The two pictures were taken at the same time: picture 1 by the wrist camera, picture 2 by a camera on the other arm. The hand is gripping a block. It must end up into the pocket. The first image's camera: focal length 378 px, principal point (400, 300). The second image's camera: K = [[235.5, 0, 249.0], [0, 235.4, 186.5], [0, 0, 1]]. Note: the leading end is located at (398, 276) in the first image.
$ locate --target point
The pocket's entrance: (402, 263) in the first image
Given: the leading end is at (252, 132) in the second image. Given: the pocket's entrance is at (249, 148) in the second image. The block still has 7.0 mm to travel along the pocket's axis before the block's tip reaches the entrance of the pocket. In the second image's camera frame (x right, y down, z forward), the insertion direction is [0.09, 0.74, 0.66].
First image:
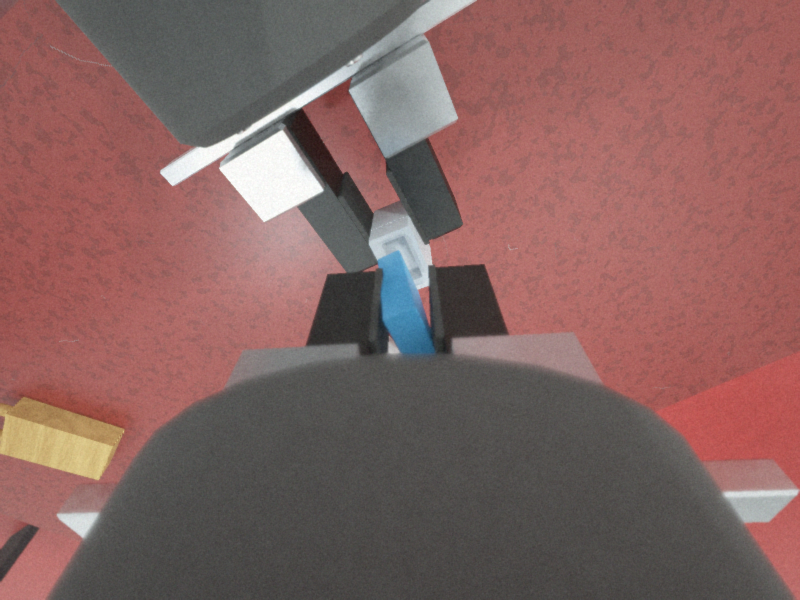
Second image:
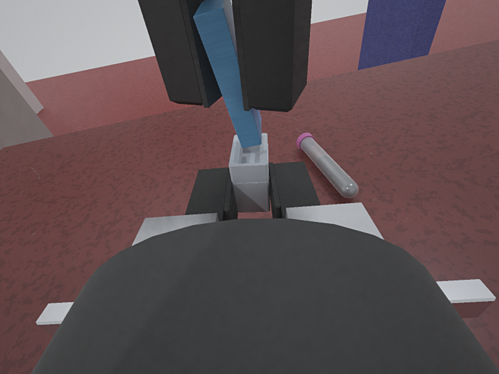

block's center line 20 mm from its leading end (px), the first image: (404, 300)
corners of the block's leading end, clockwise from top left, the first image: (377, 259), (399, 249), (419, 292), (398, 302)
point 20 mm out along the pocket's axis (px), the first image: (402, 295)
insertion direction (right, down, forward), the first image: [0.01, -0.58, 0.81]
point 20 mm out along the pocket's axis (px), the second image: (244, 102)
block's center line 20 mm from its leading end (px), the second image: (237, 86)
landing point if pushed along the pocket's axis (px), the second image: (253, 147)
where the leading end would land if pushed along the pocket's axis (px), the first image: (398, 266)
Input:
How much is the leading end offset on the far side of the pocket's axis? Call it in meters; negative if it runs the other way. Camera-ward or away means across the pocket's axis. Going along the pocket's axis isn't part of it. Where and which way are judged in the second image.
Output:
+0.0003
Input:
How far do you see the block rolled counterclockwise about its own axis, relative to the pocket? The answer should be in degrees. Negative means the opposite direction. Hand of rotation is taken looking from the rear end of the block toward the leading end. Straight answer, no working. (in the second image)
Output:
0
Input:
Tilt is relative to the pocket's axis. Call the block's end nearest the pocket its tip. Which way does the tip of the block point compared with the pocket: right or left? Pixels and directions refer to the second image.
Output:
Right
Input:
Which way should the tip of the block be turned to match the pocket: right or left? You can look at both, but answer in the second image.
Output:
Left
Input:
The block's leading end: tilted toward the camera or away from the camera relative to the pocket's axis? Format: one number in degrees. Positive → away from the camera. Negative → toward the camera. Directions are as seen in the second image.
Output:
+7
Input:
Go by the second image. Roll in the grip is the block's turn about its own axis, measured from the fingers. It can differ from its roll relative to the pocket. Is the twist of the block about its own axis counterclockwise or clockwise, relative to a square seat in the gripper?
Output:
counterclockwise
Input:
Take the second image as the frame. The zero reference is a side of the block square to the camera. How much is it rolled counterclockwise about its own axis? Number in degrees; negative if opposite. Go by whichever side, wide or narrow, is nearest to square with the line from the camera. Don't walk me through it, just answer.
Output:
-11
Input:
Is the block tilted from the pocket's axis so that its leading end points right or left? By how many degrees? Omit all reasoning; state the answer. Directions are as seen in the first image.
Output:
left, 5°
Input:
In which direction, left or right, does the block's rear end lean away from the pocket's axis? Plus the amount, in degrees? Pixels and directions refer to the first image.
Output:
right, 5°
